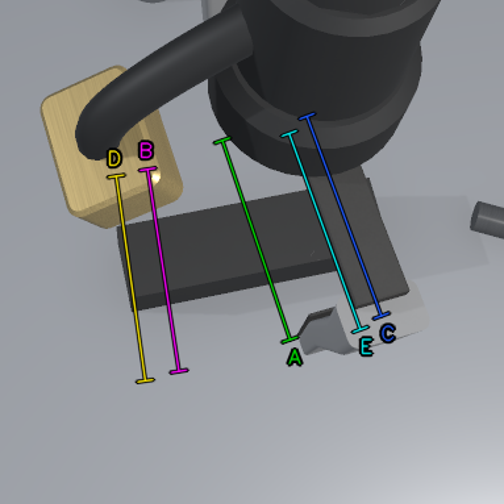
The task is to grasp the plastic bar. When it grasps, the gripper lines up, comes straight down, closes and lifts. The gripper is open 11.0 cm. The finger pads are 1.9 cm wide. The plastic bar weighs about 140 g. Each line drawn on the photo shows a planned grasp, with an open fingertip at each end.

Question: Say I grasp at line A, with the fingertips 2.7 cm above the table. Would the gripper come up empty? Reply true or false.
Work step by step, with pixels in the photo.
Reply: Open fingertips: (222, 140) and (290, 339)
Way in: clear.
The fingers overlap it by 0.4 cm from their tips.
Width at the pads: 3.8 cm
Once gripped, the pads press on it head-on.
Weight: about 140 g
Center of mass: (250, 245), 0.2 cm horizontally from the middle of where it's gripped
The pads can hold that.
Answer: false
